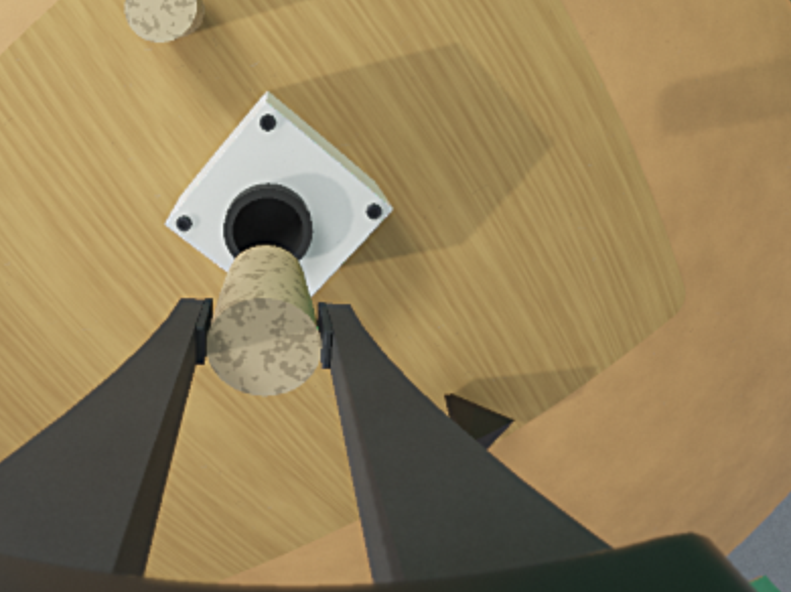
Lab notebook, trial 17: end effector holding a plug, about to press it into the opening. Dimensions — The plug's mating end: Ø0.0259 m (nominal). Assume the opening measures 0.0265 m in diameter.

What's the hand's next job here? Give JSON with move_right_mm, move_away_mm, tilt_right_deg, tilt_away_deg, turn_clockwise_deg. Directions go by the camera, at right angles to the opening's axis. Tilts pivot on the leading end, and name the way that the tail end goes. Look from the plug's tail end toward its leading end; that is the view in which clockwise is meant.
{"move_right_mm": 0.0, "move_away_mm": -0.3, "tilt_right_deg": 0, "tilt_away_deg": 0, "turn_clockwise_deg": 0}

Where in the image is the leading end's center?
(265, 282)

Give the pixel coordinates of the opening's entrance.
(267, 231)

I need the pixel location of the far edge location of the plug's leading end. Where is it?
(264, 316)

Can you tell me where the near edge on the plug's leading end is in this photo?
(267, 245)

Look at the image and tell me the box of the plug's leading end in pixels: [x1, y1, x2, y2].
[226, 245, 305, 316]

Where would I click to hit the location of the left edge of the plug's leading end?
(226, 280)

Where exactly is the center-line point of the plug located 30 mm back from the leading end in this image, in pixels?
(264, 332)

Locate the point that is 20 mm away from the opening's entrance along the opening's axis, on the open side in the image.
(267, 251)

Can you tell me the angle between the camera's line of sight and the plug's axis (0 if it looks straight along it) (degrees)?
24.7 deg

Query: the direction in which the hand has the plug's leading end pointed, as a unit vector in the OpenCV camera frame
[-0.04, -0.31, 0.95]

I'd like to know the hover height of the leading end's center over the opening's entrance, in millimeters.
44 mm

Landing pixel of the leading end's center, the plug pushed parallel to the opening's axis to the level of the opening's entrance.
(267, 232)

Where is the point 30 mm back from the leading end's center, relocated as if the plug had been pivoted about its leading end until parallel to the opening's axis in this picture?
(264, 332)

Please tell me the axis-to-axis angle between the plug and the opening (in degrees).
0.0 deg

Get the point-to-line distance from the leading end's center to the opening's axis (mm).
0 mm
